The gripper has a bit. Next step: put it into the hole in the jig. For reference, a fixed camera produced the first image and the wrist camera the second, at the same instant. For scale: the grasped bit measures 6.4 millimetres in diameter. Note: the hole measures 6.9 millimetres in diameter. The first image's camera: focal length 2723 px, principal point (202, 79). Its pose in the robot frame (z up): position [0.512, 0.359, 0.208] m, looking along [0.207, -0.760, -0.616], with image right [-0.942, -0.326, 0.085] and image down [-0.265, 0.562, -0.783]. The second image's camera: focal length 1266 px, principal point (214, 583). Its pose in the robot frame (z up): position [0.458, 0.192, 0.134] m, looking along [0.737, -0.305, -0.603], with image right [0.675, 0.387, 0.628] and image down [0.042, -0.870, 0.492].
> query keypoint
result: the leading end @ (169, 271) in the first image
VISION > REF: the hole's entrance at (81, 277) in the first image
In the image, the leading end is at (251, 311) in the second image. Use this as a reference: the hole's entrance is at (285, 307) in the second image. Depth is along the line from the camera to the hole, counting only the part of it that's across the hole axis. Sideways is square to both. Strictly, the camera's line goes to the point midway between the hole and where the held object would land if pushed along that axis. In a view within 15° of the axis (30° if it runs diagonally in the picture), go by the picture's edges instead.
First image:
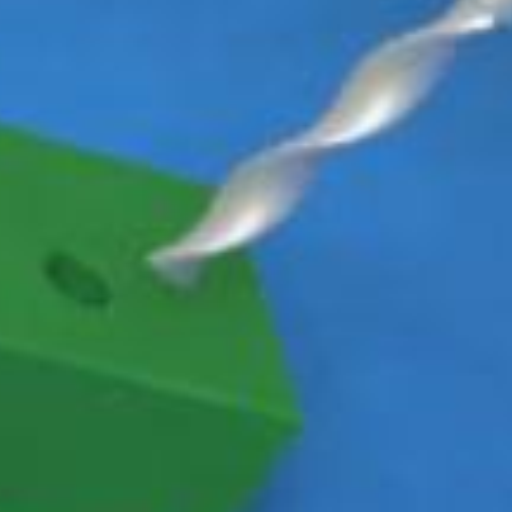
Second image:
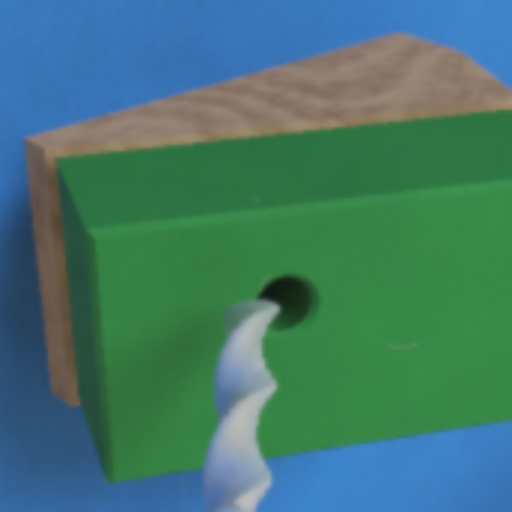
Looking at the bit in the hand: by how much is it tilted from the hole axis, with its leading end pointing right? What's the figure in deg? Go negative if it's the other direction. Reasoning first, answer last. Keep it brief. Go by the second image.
Leading end at (251, 311)
30 mm back along its center line: (238, 469)
If it were straight, that would be at (337, 458)
The difference has a component of 89.8 px left
At about 10.79 px/mm, that's 89.8 / 10.79 = 8.3 mm
Its tail end leans asin(8.3 / 30) = 16° that way, so its leading end points right
Final answer: +16
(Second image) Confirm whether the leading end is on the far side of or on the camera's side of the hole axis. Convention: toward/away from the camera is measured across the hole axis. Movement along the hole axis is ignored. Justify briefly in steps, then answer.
The second image: leading end at (251, 311), hole at (285, 307)
The first image: leading end at (169, 271), hole at (81, 277)
Let g be the gap along the axis, d the offset away from the second image's camera, and s the offset to the right in the second image
s ≈ -3.6 mm
In the second image it looks -1.7 mm out along the axis: 0.53 g + 0.85 d + 0.02 s = -1.7
In the first image it looks 5.0 mm out along the axis: 0.84 g + 0.28 d - 0.47 s = 5.0
Solving: g = 5.8 mm, d = -5.5 mm
Final answer: Camera's side
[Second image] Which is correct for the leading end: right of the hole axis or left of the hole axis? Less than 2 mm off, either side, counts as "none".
Left
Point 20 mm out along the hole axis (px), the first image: (183, 122)
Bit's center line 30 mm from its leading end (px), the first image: (407, 68)
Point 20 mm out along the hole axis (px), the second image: (340, 393)
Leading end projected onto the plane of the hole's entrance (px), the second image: (237, 289)
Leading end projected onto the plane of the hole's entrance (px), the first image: (140, 313)
